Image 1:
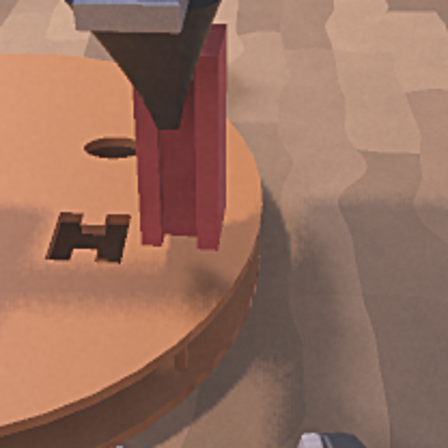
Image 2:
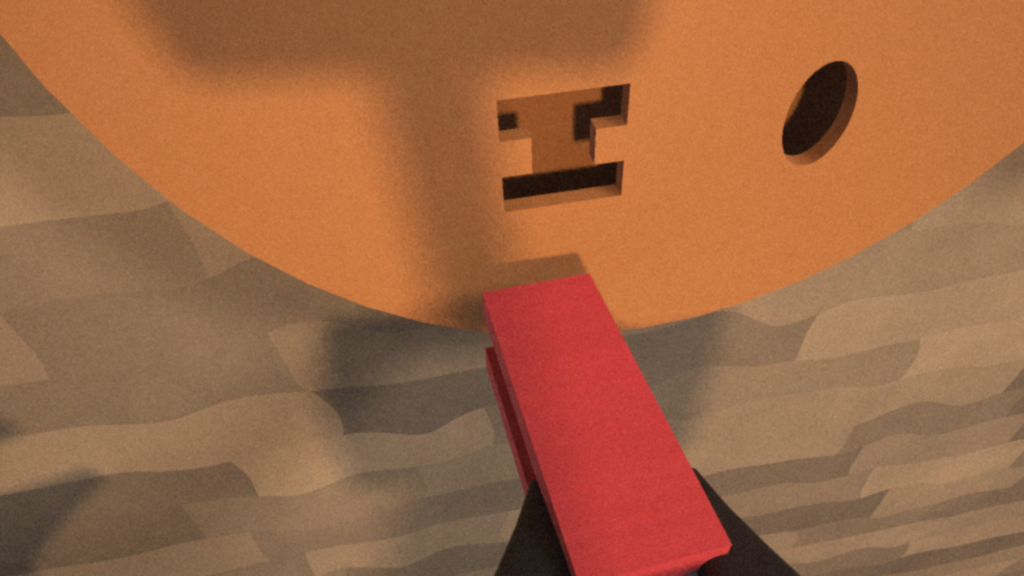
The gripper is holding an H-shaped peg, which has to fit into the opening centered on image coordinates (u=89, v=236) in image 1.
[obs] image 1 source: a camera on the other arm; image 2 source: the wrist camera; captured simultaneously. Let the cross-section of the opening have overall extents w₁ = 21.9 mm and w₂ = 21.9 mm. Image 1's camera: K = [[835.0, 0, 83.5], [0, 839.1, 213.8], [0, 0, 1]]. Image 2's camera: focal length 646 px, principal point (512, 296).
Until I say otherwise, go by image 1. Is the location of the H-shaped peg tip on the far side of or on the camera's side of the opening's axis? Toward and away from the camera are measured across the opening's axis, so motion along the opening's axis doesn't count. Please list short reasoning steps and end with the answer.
Image 1: tip at (184, 226), opening at (89, 236)
Image 2: tip at (535, 321), opening at (563, 151)
Let g be the gap along the axis, d the offset away from image 1's camera, and s the offset to the right in image 1
s ≈ 26.6 mm
In image 1 it looks -0.3 mm out along the axis: 0.78 g + 0.63 d - 0.04 s = -0.3
In image 2 it looks -17.4 mm across the axis (right is positive): 0.98 d - 0.17 s = -17.4
Solving: g = 11.6 mm, d = -13.1 mm
Final answer: camera's side

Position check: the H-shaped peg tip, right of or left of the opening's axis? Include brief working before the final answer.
Tip at (184, 226), opening at (89, 236)
Gap along the axis ≈ 11.6 mm
Pushed straight in, it lands at (185, 259)
Its miss has a component of 94.4 px right
Scale that way ≈ 3.54 px/mm
Offset = 94.4 / 3.54 = 26.7 mm
Final answer: right

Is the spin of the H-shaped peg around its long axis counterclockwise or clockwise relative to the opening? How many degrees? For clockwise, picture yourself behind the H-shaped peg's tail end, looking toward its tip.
3° clockwise

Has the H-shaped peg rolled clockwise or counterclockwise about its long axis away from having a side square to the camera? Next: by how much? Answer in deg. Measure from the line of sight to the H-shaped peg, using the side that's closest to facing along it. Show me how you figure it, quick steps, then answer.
Across its tip, its midline runs from (147, 224) to (222, 228)
Square to the camera, that would run from (147, 227) to (222, 225)
So it's rolled about 9° clockwise
Final answer: 9° clockwise

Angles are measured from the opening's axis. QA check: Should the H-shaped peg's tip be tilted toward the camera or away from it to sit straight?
The tip should be tilted 5° away from the camera.

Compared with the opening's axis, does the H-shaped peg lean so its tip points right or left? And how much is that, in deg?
1° left
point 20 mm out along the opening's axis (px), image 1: (82, 180)
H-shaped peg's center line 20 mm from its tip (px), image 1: (183, 160)
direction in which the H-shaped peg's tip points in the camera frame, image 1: [0.08, 0.84, 0.54]
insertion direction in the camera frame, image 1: [0.10, 0.79, 0.61]
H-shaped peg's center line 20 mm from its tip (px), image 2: (568, 404)
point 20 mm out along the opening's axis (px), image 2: (594, 221)
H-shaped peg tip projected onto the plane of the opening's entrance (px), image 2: (524, 280)

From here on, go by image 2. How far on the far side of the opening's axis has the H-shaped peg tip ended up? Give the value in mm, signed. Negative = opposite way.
25.8

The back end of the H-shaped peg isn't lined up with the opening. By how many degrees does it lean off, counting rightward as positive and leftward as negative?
+5°
